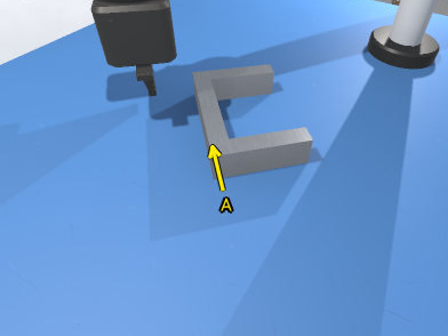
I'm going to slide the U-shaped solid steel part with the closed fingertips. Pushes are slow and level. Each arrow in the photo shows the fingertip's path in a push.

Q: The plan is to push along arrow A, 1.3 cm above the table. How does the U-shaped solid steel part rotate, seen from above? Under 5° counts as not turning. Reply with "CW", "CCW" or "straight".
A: CW
